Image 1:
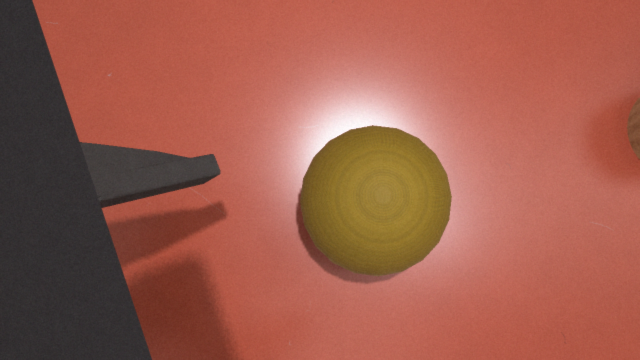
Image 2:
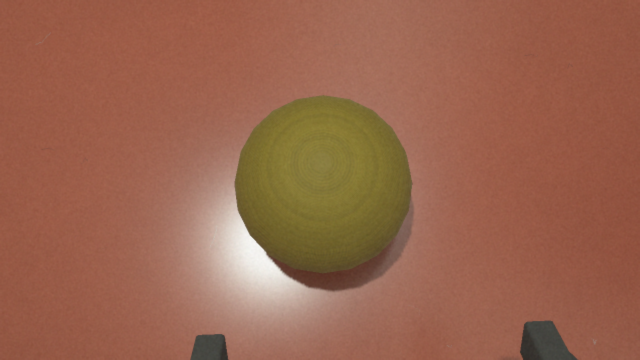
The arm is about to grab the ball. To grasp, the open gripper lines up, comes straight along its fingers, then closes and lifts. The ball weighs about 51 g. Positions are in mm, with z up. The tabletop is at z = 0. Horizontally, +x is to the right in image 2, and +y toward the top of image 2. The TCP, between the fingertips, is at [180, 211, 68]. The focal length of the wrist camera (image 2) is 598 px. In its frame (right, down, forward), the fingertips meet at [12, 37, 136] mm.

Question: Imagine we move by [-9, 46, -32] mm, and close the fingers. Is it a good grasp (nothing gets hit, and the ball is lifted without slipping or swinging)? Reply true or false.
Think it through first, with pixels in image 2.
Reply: Open fingertips: [220, 184] and [444, 175]
Their height above the table: 36 mm
Way in: clear.
The fingers overlap it by 20 mm from their tips.
Width at the pads: 51 mm
Once gripped, the pads press on it about 15° from head-on.
Weight: about 51 g
Center of mass: [323, 184]
The pads can hold that.
Answer: true

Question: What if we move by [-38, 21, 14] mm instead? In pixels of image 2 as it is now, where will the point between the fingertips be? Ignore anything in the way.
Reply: [200, 243]

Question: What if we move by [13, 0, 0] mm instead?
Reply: [429, 343]

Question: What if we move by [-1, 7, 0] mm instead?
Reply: [368, 310]

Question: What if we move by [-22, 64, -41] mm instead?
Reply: [290, 129]

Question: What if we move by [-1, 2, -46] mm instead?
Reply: [358, 331]

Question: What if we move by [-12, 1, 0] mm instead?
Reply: [321, 338]

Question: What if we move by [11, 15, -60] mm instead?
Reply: [391, 288]
